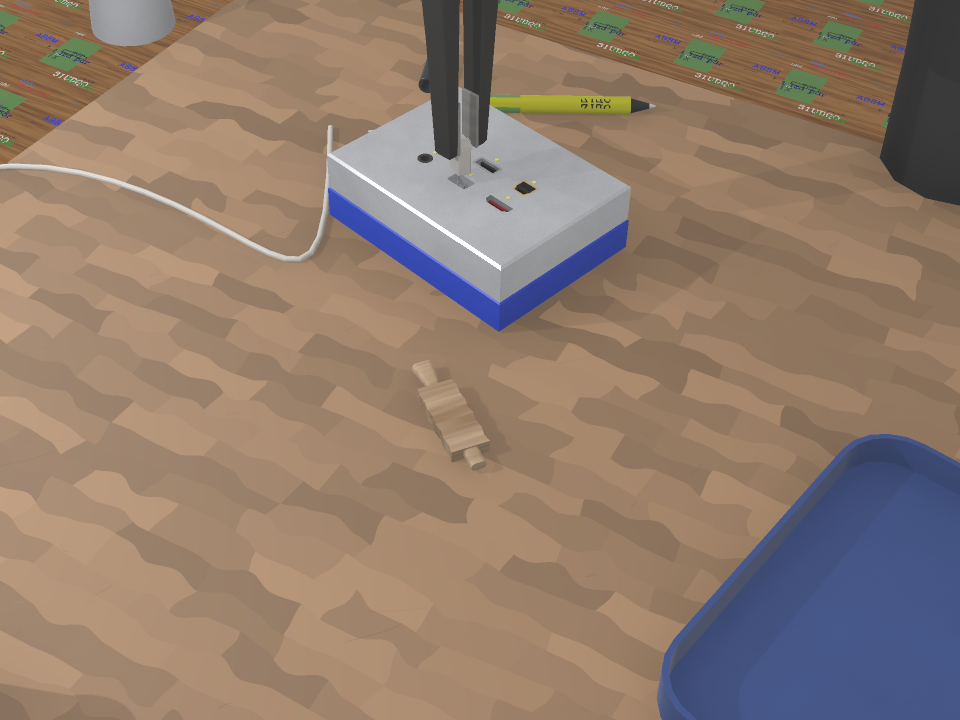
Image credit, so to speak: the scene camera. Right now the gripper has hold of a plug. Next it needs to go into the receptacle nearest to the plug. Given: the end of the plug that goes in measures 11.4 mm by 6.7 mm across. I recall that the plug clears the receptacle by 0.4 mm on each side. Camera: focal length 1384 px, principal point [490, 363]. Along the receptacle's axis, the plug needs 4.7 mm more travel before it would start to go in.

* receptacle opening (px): [461, 180]
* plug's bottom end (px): [460, 169]
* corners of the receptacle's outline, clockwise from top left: [446, 178], [457, 172], [475, 183], [464, 189]
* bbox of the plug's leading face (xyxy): [449, 162, 471, 176]
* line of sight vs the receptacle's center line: 53°
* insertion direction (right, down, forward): [-0.02, 0.72, 0.70]
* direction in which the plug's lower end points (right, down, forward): [-0.01, 0.78, 0.63]
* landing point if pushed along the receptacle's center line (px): [460, 177]
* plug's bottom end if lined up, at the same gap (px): [461, 172]
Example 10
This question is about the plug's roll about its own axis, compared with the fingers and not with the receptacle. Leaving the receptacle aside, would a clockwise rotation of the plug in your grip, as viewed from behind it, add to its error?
Yes
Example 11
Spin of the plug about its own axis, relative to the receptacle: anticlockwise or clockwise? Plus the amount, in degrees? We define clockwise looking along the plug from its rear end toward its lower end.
23° clockwise
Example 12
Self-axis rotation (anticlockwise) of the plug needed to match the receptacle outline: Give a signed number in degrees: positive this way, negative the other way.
23
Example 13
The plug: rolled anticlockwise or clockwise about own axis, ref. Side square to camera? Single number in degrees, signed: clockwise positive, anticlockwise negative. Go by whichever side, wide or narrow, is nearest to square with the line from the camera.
-21
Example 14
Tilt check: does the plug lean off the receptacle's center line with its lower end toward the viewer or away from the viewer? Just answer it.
toward
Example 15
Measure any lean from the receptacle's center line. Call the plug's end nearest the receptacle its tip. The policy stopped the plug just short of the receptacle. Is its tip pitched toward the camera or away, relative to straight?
Its tip is pitched toward the camera.
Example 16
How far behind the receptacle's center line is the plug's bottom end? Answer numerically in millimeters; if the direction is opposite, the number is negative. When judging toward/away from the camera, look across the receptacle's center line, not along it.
2.5
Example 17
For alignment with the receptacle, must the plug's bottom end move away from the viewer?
no
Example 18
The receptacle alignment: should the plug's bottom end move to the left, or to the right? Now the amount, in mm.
0.4 mm right
